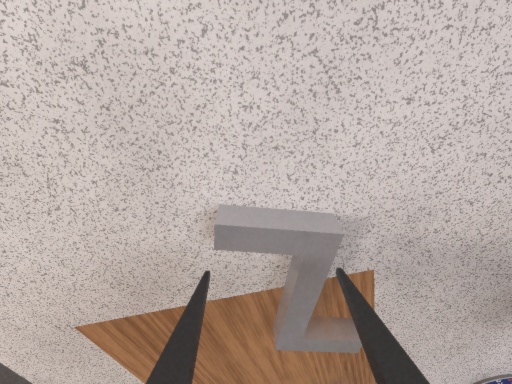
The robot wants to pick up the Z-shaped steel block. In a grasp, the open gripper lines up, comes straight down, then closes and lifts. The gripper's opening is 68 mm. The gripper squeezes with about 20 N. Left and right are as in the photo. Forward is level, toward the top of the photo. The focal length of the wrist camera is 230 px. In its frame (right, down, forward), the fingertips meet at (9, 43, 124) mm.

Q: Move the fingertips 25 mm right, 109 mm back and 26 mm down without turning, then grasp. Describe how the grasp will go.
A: A finger hits the Z-shaped steel block on the way in.
